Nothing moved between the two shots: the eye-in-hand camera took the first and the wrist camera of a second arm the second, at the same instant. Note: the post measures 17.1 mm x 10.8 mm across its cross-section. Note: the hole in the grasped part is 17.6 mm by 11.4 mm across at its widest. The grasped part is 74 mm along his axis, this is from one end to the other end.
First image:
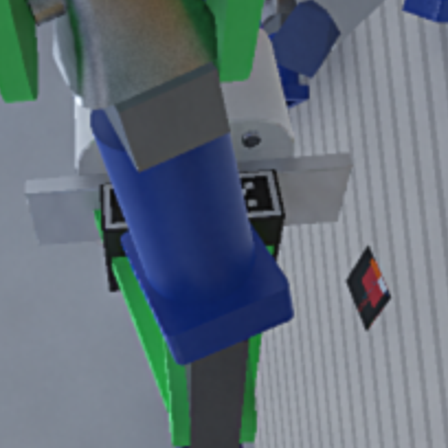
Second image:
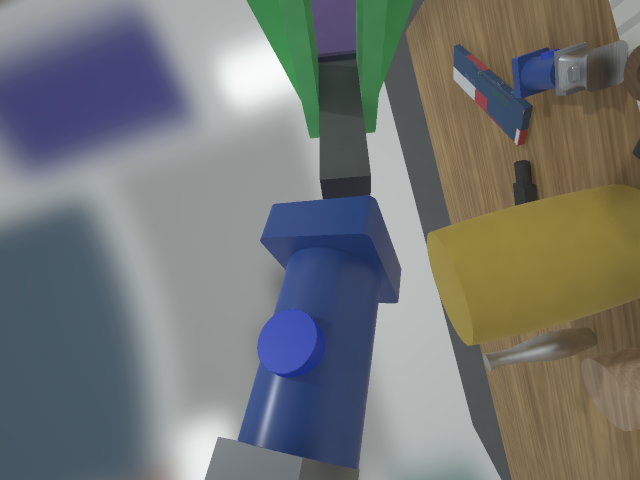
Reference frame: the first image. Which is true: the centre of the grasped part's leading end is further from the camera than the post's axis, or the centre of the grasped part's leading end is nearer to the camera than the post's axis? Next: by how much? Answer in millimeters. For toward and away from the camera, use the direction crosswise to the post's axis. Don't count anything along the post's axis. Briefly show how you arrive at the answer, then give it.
The first image: leading end at [208, 290], post at [215, 309]
The second image: leading end at [341, 239], post at [347, 203]
Let g be the gap along the axis, d the offset away from the first image's camera, and s the offset to the right in the first image
s ≈ -1.4 mm
In the first image it looks 3.5 mm out along the axis: 0.67 g + 0.74 d + 0.01 s = 3.5
In the second image it looks 7.9 mm out along the axis: 0.77 g - 0.63 d + 0.09 s = 7.9
Solving: g = 8.2 mm, d = -2.7 mm
Answer: Nearer, 2.7 mm
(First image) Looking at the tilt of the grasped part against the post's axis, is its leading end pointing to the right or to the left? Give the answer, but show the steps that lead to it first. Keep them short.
Leading end at [208, 290]
50 mm back along its center line: [138, 54]
If it were straight, that would be at [215, 37]
The difference has a component of 76.0 px to the left
At about 7.36 px/mm, that's 76.0 / 7.36 = 10.3 mm
Its back end leans asin(10.3 / 50) = 12° that way, so its leading end points to the right
Answer: Right
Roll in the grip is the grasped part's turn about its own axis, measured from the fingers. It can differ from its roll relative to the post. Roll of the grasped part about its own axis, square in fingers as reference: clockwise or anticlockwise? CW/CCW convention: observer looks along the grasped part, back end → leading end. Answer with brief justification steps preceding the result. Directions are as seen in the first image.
Across its leading end, its midline runs from [152, 314] to [263, 266]
Square in the fingers, that would run from [149, 303] to [268, 277]
So it's rolled about 15° anticlockwise
Answer: Anticlockwise
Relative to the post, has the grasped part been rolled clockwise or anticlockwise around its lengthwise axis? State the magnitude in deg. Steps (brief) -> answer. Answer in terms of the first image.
Across its leading end, its midline runs from [152, 314] to [263, 266]
Matched to the post, that would run from [149, 303] to [268, 277]
So it's rolled about 15° anticlockwise
Answer: Anticlockwise, 15 deg
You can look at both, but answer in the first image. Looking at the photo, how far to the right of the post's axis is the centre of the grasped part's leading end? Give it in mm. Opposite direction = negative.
-1.4
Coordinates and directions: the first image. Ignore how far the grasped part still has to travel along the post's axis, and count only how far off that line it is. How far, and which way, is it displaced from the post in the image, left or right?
1.4 mm left
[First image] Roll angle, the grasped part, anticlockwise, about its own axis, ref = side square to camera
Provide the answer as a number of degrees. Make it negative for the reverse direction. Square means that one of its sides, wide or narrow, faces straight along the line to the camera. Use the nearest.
9
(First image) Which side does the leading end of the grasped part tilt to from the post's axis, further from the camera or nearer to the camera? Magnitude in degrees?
Further, 2 deg
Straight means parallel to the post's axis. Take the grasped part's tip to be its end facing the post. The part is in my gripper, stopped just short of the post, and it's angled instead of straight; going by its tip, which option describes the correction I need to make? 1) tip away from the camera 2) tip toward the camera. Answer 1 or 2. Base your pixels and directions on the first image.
2
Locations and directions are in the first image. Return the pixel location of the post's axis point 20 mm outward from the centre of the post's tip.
[218, 233]
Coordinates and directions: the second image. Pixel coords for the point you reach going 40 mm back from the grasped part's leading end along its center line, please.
[300, 442]
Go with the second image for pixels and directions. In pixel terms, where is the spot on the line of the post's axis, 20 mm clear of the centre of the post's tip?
[352, 281]
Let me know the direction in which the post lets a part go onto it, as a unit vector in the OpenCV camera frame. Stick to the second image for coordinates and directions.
[-0.01, -0.83, 0.56]
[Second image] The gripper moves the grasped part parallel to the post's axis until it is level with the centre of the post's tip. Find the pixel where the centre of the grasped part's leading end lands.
[339, 210]
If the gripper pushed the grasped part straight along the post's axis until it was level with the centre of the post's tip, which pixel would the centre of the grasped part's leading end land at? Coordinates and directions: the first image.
[207, 319]
